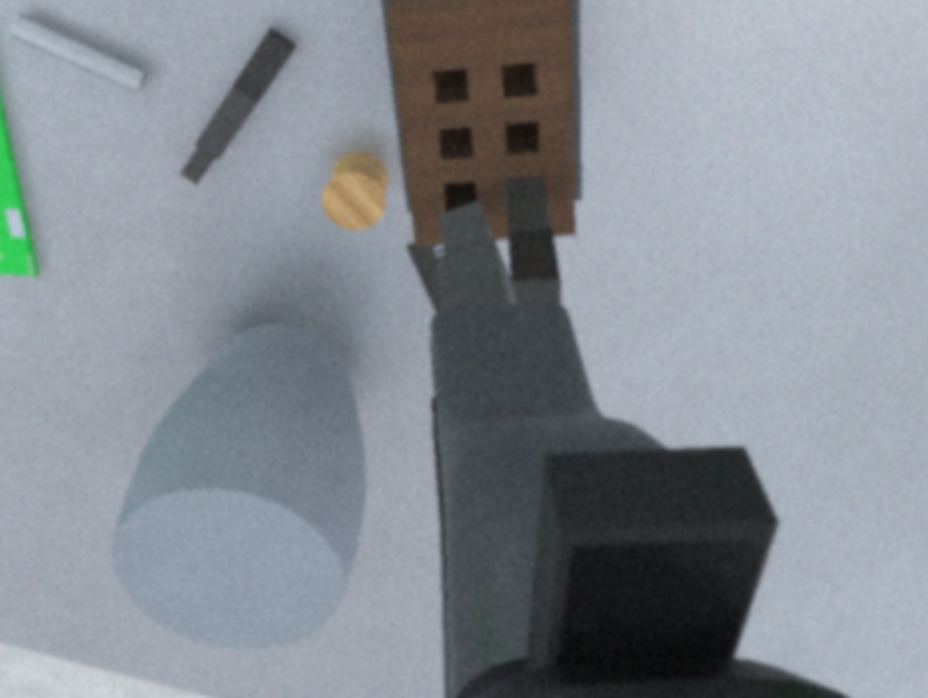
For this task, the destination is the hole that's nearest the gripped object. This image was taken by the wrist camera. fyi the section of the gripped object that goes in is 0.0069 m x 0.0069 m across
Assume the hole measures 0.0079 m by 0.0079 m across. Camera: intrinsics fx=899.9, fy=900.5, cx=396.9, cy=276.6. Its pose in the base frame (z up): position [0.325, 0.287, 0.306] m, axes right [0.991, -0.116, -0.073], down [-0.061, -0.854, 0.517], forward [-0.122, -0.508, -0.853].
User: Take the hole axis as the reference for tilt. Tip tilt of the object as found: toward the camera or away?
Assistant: As found, the tip is tilted 4° toward the camera.

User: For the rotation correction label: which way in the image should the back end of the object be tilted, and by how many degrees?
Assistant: Left, 6°

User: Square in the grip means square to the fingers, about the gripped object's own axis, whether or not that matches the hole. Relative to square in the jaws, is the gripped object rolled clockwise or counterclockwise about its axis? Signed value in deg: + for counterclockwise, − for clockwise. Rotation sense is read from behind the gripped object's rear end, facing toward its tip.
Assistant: 20

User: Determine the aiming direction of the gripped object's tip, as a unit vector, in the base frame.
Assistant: [-0.09, 0.08, -0.99]

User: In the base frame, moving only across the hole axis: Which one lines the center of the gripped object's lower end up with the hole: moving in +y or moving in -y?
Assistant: +y

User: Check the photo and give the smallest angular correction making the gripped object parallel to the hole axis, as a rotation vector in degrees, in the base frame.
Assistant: [-5, -5, 0]

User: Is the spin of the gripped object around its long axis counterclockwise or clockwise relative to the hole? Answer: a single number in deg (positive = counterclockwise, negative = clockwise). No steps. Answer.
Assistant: 16

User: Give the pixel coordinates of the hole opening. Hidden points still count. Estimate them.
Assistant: [450, 86]

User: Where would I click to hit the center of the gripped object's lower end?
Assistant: [466, 223]

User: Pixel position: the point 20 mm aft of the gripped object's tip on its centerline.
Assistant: [478, 293]

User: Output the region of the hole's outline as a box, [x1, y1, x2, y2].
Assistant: [432, 68, 469, 104]

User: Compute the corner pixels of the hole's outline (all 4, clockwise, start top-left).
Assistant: [432, 71], [466, 68], [469, 101], [435, 104]

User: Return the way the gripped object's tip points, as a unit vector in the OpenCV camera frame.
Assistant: [-0.03, -0.58, 0.82]

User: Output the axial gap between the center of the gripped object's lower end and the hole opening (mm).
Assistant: 65.7 mm

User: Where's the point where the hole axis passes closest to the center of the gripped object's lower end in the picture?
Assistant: [441, 218]

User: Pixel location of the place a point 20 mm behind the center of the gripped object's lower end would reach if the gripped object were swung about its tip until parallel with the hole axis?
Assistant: [465, 285]

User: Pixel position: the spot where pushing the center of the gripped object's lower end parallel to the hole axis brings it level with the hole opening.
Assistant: [468, 90]
